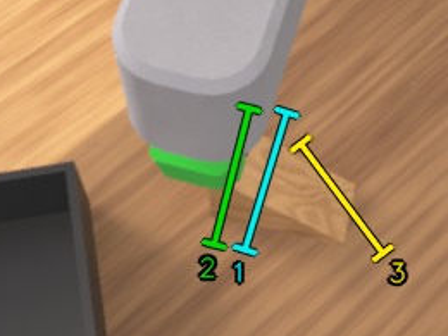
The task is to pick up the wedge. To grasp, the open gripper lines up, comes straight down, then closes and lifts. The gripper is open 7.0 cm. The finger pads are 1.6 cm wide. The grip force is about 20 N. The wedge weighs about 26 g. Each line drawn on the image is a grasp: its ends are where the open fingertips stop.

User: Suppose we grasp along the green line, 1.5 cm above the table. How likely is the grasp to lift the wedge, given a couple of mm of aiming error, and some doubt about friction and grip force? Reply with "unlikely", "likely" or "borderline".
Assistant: likely
